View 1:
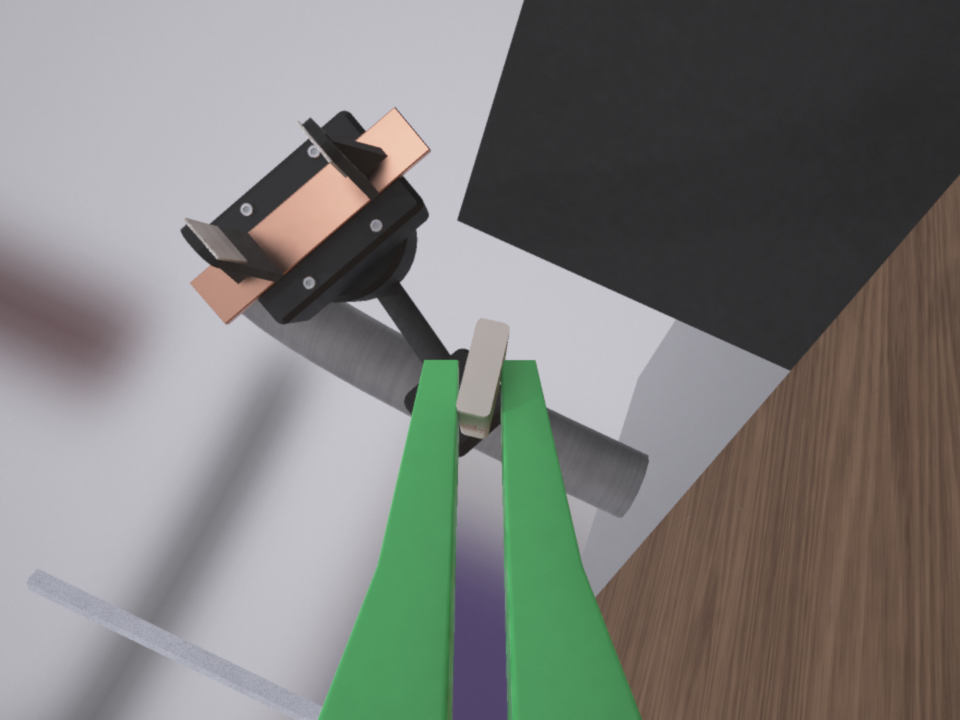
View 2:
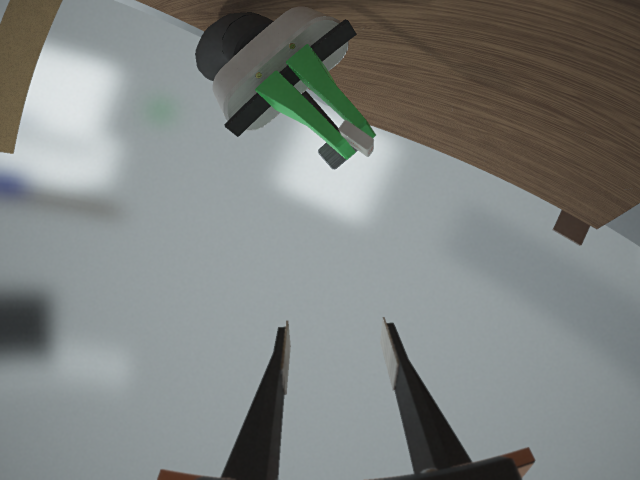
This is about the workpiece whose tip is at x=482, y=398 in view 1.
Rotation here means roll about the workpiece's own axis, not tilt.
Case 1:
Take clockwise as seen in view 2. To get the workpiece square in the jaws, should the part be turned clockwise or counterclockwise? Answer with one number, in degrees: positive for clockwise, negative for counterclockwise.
+13

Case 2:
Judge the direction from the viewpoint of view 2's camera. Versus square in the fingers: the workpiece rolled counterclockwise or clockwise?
Counterclockwise

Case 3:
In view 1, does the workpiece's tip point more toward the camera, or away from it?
Away

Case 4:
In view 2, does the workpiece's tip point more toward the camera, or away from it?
Toward

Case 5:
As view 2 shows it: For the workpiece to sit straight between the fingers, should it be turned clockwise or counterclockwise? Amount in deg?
Clockwise, 13°
